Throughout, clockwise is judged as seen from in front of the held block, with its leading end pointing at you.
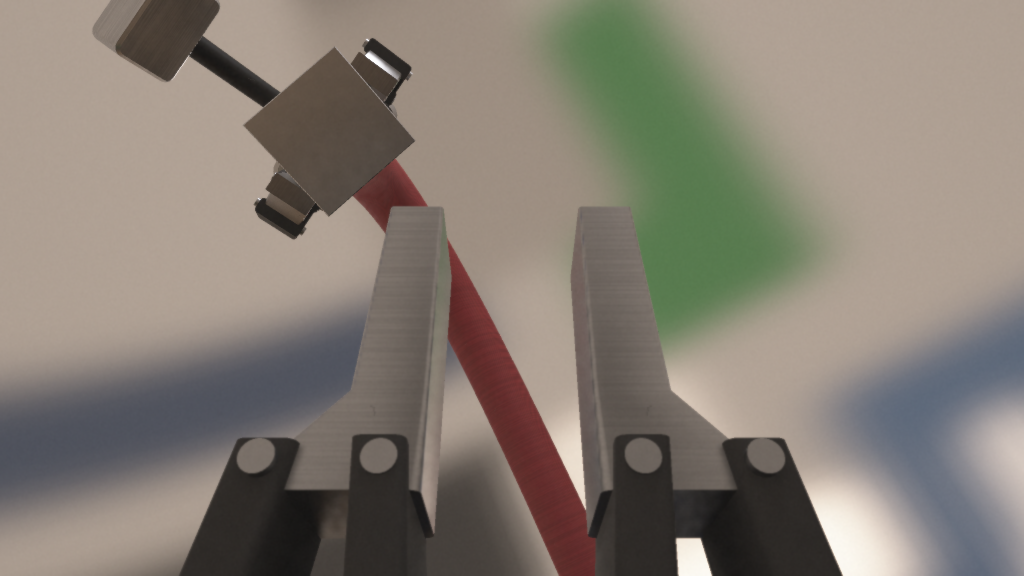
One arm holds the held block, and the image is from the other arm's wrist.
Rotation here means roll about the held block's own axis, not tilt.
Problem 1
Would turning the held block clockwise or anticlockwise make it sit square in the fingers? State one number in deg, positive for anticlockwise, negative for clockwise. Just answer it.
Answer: 14
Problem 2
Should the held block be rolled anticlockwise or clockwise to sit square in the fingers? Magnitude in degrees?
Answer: Anticlockwise, 14 deg
